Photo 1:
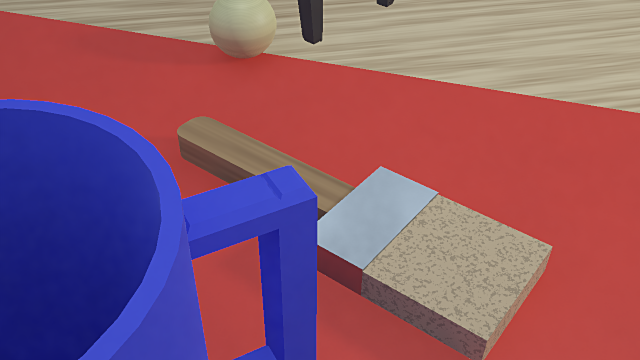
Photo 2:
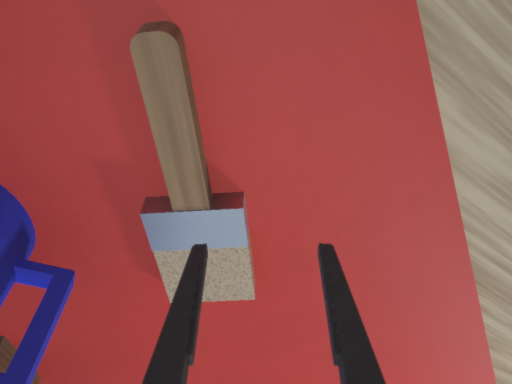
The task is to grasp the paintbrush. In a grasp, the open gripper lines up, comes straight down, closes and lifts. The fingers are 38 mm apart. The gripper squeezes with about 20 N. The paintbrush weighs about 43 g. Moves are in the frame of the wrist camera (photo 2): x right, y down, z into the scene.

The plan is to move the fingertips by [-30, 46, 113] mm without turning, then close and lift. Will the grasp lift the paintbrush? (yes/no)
no
